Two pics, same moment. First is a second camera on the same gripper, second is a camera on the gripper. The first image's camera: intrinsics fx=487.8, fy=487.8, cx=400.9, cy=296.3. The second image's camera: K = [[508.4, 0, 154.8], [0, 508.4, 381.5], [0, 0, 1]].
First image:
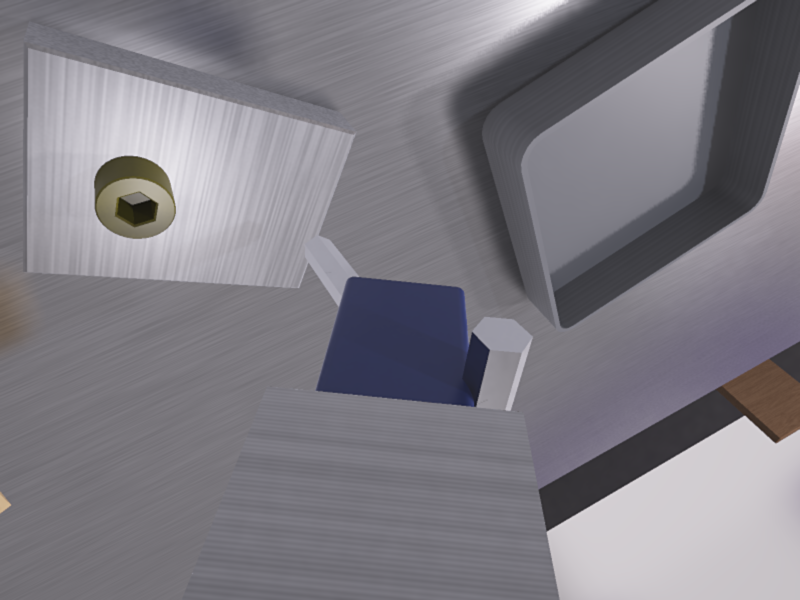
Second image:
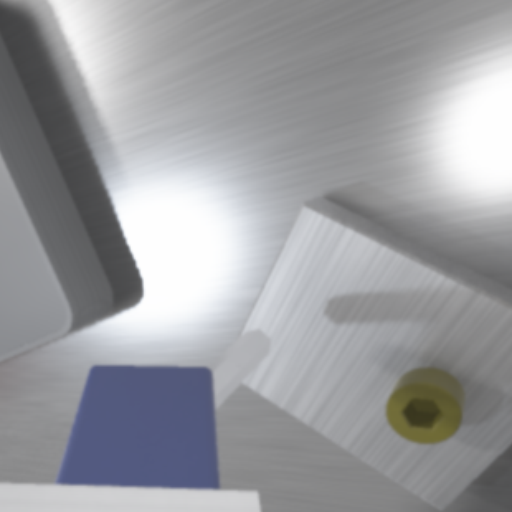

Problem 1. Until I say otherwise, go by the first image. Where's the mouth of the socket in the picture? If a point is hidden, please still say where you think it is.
(136, 209)
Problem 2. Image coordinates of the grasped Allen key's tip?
(316, 247)
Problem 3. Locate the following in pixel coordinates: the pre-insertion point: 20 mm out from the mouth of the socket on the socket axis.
(142, 257)
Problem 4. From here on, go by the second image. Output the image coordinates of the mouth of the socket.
(422, 414)
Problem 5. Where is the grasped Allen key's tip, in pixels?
(258, 341)
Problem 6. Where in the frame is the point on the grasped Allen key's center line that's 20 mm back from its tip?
(222, 376)
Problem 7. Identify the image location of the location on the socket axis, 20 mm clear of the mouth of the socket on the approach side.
(410, 452)
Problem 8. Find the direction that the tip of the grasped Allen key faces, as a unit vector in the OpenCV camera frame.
[0.56, -0.47, 0.68]
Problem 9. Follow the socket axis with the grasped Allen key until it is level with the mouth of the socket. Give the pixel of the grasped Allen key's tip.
(271, 330)
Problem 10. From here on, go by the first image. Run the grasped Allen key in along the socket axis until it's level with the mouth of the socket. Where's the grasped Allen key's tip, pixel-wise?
(306, 228)
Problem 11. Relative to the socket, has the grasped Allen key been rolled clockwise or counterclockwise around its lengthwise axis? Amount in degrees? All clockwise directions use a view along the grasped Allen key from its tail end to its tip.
counterclockwise, 17°
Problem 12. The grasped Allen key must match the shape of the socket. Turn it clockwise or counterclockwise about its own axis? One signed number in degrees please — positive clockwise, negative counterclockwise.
17
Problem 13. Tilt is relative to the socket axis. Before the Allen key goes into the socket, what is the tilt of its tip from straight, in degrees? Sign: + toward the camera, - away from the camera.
-7°
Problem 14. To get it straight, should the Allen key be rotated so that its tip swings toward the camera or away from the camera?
Toward the camera
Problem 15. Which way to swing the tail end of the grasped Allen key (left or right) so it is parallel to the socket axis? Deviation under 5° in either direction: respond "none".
none
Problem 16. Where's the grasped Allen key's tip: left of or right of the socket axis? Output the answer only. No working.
right
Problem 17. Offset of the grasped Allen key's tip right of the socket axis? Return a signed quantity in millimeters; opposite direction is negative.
39.8
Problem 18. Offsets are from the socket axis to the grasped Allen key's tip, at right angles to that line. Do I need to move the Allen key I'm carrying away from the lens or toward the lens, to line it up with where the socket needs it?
I need to move it toward the lens.
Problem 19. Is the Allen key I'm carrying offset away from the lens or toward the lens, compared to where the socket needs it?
It's offset away from the lens.
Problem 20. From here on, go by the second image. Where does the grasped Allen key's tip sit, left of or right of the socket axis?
left
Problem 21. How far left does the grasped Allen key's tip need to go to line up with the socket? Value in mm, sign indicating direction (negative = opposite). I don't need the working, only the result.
-41.9
